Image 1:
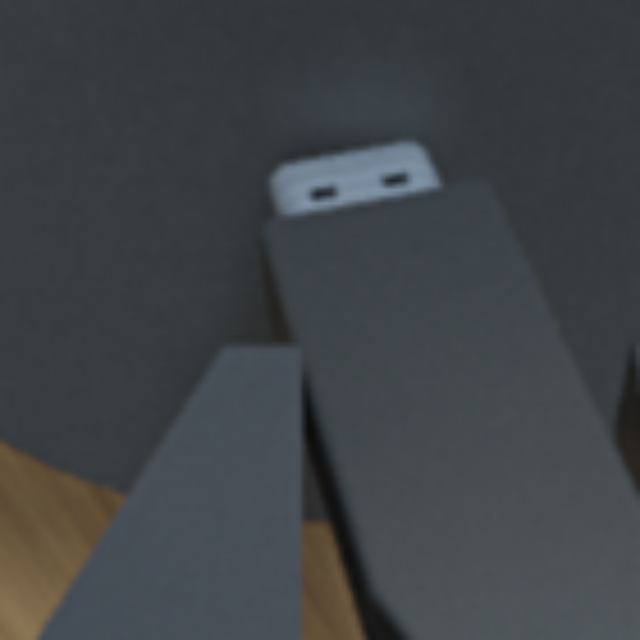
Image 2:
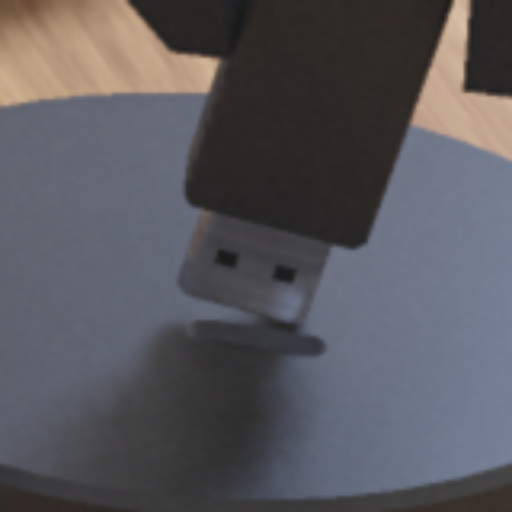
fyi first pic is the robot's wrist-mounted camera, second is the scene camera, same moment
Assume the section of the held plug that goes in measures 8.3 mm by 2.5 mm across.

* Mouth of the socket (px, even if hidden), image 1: (374, 204)
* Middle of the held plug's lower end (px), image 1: (347, 171)
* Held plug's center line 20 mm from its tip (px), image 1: (442, 417)
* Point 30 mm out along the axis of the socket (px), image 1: (372, 607)
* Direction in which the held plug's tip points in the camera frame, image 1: [-0.19, -0.46, 0.87]
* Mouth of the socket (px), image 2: (256, 338)
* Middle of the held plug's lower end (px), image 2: (240, 302)
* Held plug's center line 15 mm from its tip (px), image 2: (314, 92)
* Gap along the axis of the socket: 1.0 mm
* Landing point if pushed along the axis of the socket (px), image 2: (239, 316)
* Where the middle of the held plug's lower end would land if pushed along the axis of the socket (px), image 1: (347, 161)
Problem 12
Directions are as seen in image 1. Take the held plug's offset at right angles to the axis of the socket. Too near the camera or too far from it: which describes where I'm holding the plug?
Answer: Too near the camera.
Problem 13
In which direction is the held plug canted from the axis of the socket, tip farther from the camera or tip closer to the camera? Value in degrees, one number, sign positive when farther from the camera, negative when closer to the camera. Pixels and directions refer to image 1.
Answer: -1.0
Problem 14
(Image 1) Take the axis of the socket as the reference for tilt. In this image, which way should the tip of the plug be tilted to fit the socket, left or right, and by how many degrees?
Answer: Right, 12.6 degrees
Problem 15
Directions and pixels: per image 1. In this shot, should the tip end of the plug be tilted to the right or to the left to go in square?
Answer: It should be tilted to the right.
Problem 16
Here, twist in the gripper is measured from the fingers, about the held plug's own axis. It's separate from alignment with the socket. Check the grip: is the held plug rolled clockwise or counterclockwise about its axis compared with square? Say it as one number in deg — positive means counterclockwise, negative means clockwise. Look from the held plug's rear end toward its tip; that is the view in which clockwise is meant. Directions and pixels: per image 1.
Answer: 5.3
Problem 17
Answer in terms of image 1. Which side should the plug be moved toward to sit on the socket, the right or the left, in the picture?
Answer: right
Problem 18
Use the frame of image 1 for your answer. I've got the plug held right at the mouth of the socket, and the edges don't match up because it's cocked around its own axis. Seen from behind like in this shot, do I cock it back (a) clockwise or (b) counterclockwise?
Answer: a
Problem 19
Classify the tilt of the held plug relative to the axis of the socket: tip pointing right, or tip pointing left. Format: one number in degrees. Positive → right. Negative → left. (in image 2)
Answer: -12.5
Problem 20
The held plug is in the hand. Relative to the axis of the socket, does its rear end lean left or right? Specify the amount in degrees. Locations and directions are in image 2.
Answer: 12.5° right
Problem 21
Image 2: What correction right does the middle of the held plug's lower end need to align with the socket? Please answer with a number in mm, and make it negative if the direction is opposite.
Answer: 1.1
